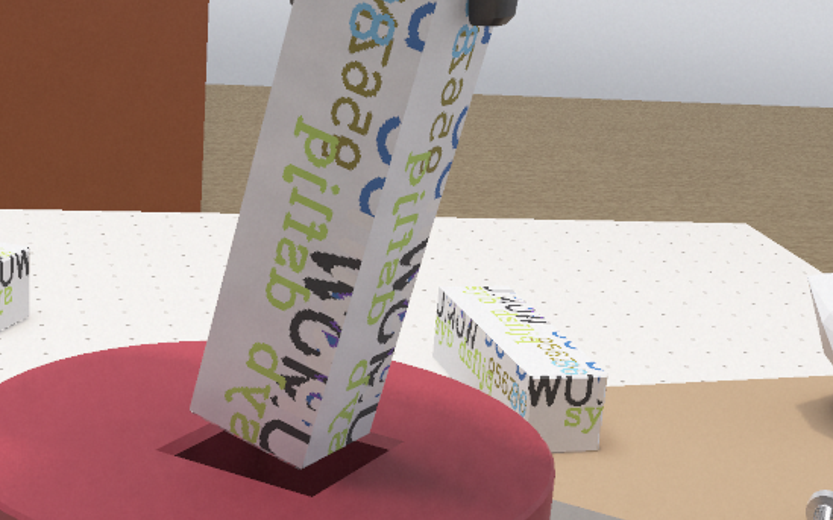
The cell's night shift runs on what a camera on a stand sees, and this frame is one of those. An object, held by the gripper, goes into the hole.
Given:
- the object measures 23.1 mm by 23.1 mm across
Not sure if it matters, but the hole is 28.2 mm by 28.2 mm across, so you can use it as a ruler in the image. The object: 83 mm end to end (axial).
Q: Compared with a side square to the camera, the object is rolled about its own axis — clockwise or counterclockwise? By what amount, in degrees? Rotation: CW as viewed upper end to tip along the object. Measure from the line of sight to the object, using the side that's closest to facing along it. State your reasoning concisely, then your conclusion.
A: Across its tip, its midline runs from (229, 399) to (331, 452)
Square to the camera, that would run from (219, 408) to (340, 442)
So it's rolled about 26° clockwise
=> clockwise, 26°
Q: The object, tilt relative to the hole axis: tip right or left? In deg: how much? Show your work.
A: Tip at (280, 425)
50 mm back along its center line: (355, 155)
If it were straight, that would be at (296, 139)
The difference has a component of 59.7 px right
At about 6.19 px/mm, that's 59.7 / 6.19 = 9.6 mm
Its upper end leans asin(9.6 / 50) = 11° that way, so its tip points left
=> left, 11°
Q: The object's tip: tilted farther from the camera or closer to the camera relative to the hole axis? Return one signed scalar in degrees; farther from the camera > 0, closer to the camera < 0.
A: 4
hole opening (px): (282, 445)
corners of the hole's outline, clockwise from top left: (168, 449), (258, 404), (391, 441), (308, 491)
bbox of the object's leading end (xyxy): [194, 385, 362, 469]
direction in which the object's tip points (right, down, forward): [-0.28, 0.87, 0.41]
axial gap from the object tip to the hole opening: 4.1 mm
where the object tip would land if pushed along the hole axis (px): (278, 447)
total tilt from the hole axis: 12°
